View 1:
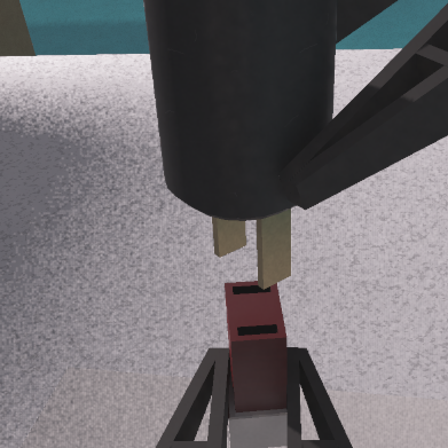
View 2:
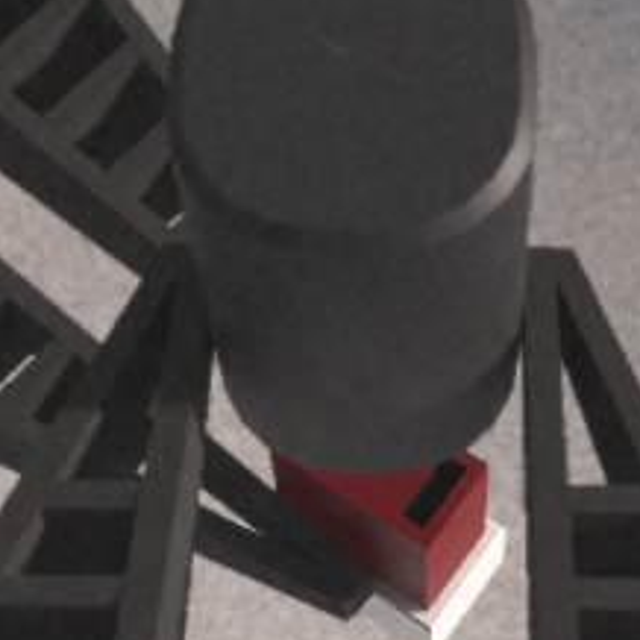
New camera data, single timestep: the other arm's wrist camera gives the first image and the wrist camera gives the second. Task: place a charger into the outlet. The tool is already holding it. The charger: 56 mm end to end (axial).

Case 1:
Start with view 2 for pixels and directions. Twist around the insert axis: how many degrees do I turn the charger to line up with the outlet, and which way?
34°, clockwise
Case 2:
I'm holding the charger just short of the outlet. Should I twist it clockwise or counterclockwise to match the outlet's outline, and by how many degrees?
Clockwise, 34 degrees.
